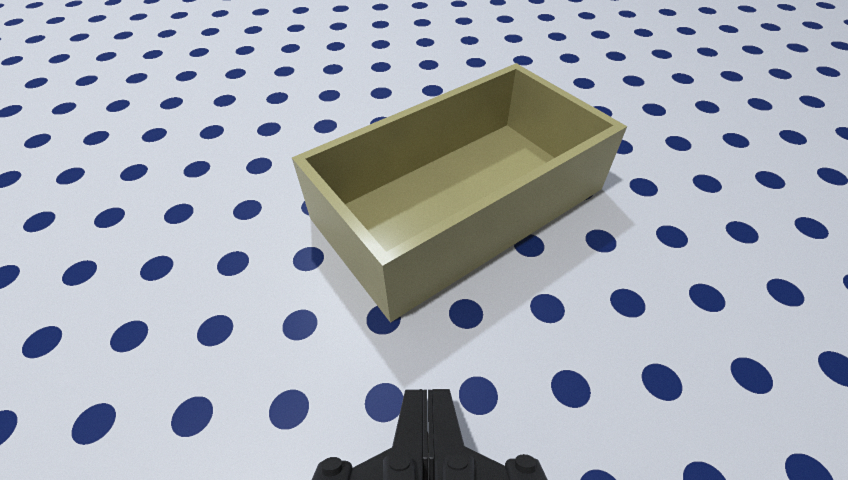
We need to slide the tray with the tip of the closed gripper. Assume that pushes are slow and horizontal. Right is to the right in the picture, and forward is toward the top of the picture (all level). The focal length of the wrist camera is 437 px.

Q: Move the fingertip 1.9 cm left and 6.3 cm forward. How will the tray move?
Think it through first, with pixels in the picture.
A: The push goes from (427, 407) to (381, 251).
In the picture, it goes mostly up.
The center of mass is at (461, 182). Projected to the push's height, it's at (460, 190).
The push's line passes left of the center of mass.
Pushing up, left of the center of mass, turns it clockwise.
Answer: It slides, and turns clockwise by about 15° (seen from above).
